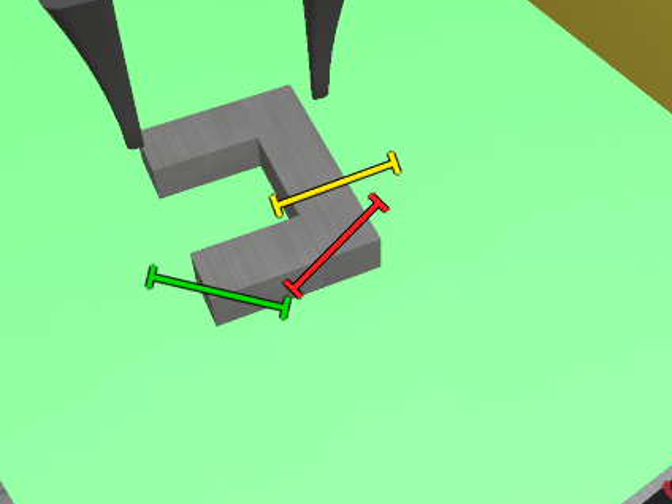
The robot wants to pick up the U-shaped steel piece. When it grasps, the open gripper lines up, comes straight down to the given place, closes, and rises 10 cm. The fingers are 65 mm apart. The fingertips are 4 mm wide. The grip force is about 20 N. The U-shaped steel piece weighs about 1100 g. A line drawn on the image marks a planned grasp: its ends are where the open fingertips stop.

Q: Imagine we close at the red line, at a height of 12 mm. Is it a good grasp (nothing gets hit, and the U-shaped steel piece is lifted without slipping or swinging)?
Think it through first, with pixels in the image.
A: Open fingertips: [293, 288] and [378, 202]
Way in: clear.
The fingers overlap it by 9 mm from their tips.
They meet a corner or a slope.
That's too steep for friction to hold.
Answer: No
